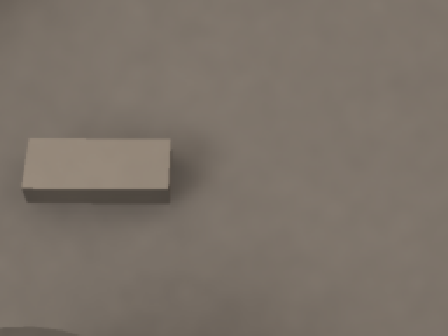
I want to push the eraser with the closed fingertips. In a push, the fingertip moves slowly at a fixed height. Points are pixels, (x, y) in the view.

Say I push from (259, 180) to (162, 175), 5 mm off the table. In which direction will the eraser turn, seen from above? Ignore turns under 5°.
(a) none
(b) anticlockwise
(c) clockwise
a
